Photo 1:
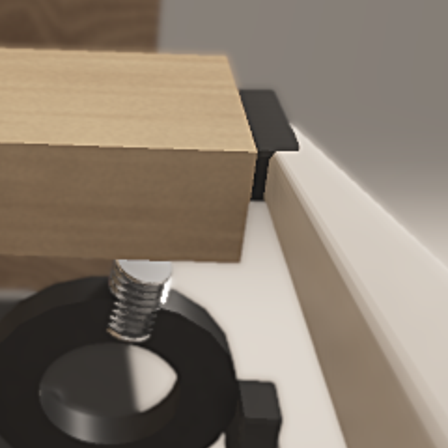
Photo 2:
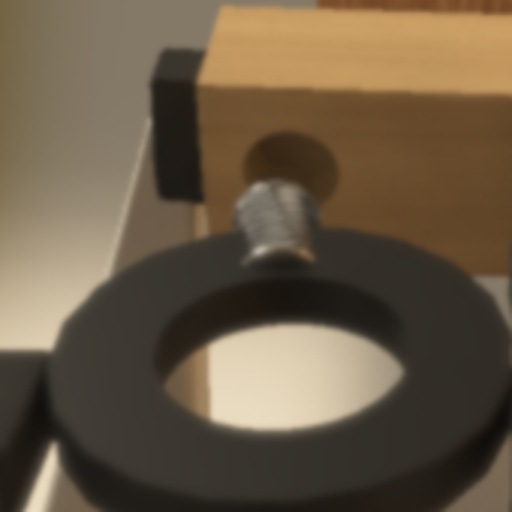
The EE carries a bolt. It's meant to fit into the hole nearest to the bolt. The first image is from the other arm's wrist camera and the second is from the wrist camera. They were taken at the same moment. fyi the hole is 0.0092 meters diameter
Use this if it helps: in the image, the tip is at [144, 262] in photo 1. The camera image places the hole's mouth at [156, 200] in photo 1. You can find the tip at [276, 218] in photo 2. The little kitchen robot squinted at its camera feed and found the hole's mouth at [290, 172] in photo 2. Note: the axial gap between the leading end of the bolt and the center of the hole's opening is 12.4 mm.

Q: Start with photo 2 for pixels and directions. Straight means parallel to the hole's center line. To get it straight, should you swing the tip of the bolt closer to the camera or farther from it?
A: closer

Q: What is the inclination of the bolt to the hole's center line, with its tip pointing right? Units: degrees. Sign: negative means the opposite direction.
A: -8

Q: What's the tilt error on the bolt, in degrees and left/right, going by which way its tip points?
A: 8° left

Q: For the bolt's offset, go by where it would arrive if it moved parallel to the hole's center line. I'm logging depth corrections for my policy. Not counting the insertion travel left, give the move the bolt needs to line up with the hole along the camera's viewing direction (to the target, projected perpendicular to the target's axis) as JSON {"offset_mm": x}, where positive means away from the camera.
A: {"offset_mm": 3.2}

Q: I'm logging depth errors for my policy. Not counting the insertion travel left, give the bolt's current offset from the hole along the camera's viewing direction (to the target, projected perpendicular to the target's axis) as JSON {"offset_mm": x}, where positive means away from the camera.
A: {"offset_mm": -3.2}

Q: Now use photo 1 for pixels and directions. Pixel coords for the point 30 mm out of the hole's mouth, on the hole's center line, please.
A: [138, 380]

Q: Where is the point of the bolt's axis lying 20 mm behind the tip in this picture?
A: [112, 369]

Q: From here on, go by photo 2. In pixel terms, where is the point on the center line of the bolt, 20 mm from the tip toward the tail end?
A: [283, 355]

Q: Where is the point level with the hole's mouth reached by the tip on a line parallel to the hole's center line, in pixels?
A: [292, 144]

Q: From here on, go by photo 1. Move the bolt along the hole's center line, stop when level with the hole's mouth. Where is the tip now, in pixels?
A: [152, 185]
